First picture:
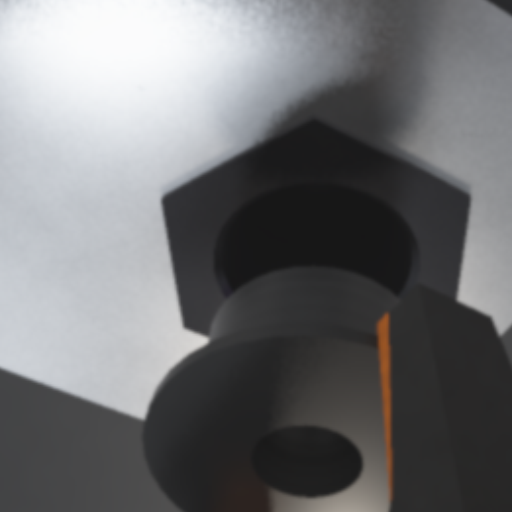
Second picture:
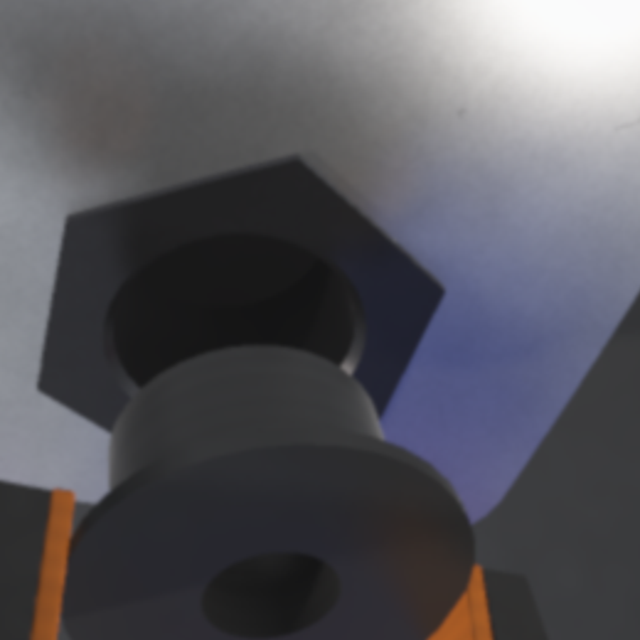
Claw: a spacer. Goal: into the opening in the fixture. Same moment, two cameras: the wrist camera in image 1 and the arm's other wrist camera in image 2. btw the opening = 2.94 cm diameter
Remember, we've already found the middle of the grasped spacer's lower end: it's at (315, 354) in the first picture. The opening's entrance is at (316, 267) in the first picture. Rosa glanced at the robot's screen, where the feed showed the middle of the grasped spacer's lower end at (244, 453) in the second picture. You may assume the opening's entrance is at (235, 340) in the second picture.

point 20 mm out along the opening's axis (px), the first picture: (315, 363)
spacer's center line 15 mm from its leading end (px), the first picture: (309, 436)
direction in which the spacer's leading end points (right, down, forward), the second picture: [-0.12, -0.70, 0.70]
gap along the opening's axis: 18 mm
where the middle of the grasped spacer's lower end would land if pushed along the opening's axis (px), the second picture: (235, 340)
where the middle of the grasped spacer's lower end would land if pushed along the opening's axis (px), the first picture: (316, 267)
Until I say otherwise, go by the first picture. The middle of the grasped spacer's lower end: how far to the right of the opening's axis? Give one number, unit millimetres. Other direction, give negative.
0
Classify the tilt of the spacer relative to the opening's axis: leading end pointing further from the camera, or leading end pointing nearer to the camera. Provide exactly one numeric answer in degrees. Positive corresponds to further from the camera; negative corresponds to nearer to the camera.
4
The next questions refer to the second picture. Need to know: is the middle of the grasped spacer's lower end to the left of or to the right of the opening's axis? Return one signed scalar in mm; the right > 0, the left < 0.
0
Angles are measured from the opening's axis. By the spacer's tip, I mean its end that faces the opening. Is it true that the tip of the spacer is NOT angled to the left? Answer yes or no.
no
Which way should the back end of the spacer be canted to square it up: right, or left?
It should be canted left.
